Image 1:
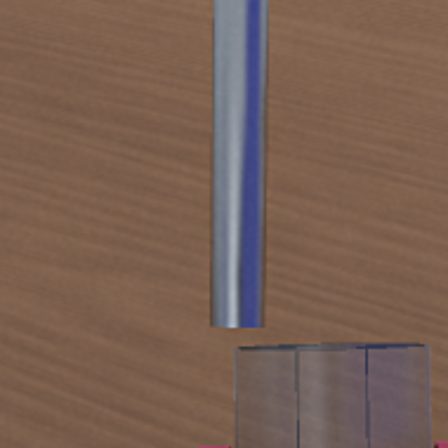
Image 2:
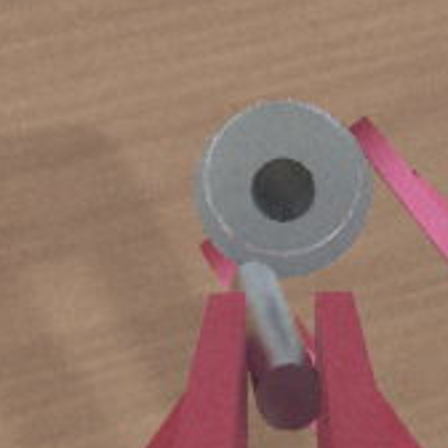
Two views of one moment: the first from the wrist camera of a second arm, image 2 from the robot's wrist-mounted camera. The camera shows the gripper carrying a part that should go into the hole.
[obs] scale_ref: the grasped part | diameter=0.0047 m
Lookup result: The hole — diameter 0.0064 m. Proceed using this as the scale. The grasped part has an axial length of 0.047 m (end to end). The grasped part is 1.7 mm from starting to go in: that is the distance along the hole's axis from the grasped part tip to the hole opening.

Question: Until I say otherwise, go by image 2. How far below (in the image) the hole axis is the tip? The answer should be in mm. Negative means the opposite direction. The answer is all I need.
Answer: 9
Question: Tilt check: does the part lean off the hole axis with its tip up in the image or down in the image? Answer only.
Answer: up
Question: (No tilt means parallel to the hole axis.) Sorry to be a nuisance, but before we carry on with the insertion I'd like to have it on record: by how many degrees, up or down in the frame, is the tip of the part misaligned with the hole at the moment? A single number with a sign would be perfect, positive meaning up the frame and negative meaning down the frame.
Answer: +2°
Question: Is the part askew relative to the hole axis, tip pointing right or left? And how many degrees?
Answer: 4 degrees left
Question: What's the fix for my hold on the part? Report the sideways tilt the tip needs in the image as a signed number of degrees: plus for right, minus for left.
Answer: 4°
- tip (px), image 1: (237, 326)
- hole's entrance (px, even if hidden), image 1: (331, 346)
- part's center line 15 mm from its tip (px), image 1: (239, 149)
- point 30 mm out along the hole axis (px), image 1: (325, 12)
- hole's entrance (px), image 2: (283, 190)
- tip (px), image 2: (253, 285)
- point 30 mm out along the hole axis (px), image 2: (284, 215)
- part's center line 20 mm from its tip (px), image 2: (266, 323)
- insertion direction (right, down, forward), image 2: [-0.01, -0.05, 1.00]
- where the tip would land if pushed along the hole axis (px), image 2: (254, 283)
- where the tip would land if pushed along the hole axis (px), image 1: (237, 346)
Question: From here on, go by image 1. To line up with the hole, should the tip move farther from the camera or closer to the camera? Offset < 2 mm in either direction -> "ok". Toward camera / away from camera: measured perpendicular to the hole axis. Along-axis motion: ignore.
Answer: farther
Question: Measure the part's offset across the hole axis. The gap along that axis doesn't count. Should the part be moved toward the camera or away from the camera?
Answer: away from the camera
